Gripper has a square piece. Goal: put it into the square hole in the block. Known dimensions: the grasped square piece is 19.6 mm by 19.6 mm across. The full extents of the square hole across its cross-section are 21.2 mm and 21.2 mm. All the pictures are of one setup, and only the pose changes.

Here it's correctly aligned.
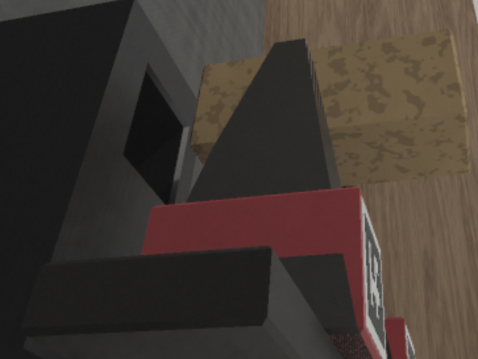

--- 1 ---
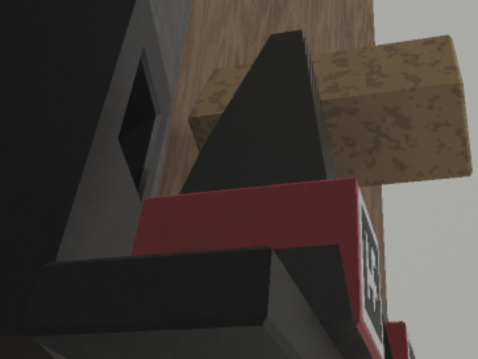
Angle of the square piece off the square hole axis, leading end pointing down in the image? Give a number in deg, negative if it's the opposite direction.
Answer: 9

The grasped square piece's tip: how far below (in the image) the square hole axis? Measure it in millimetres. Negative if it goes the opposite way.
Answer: 1.1

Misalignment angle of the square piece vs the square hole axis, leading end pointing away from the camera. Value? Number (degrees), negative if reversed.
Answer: 13
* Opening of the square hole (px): (142, 125)
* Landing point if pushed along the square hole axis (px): (144, 130)

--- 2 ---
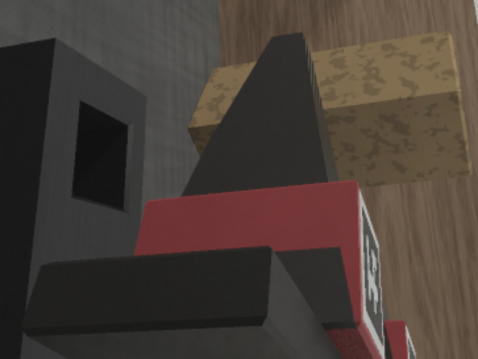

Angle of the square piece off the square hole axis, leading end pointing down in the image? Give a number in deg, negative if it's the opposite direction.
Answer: 0

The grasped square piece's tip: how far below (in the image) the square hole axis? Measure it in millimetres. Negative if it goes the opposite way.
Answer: -1.8

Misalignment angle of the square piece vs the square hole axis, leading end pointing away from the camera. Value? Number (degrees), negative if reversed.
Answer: 1
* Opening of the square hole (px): (105, 156)
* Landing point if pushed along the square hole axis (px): (86, 150)

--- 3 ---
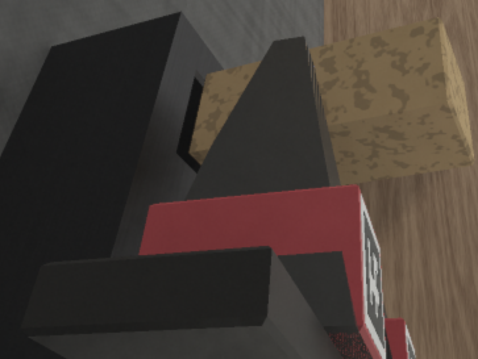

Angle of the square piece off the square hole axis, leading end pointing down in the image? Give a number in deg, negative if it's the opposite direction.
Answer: 1

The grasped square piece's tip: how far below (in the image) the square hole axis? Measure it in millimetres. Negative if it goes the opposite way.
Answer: 0.6

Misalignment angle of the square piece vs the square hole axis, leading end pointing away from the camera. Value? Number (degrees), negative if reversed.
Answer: 1
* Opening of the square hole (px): (211, 137)
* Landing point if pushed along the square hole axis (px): (188, 144)

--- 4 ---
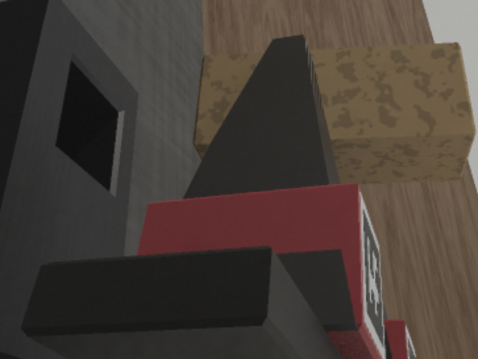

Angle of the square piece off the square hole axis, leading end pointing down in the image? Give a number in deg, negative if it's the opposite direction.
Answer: -10

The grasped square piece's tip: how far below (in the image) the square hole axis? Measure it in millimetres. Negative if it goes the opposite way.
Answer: 4.8

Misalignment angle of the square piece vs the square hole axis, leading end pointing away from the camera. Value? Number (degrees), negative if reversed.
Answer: -4
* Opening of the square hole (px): (94, 125)
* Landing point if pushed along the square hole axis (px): (91, 149)

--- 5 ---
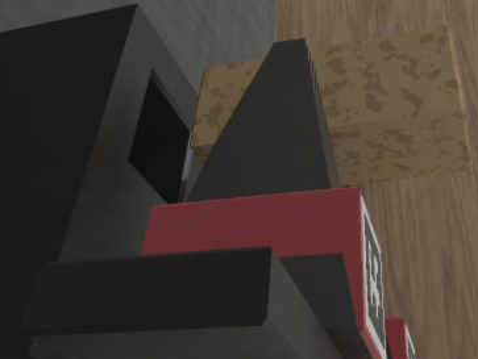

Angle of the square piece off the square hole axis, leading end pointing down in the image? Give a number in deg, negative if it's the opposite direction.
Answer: 0

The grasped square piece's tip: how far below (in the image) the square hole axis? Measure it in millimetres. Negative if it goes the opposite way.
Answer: -0.5

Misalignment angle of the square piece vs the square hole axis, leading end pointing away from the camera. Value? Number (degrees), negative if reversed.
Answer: 0
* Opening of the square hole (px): (166, 143)
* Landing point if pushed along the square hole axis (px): (166, 141)

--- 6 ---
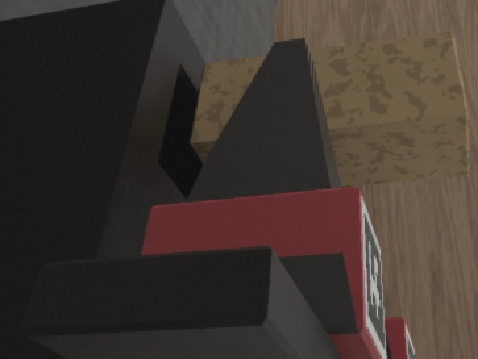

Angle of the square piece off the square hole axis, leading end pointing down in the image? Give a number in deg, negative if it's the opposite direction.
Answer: -1

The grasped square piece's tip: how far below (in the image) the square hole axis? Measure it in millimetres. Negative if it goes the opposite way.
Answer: -2.2

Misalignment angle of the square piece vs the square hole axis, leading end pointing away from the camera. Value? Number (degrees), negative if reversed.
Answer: -1
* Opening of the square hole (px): (193, 144)
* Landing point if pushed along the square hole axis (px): (203, 131)

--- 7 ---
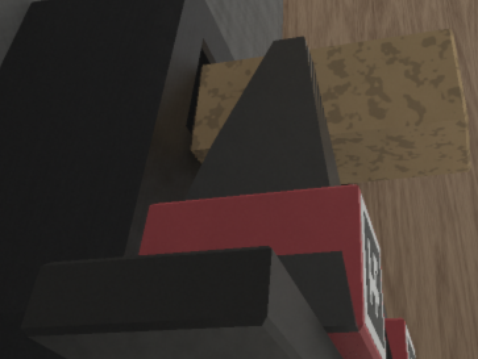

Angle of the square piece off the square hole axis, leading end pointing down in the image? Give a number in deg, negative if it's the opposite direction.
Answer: 0

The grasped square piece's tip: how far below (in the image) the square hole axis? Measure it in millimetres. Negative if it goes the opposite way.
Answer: 3.6

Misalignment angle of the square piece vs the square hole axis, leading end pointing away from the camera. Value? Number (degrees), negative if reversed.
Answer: 0
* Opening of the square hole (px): (215, 113)
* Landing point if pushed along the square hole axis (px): (212, 131)
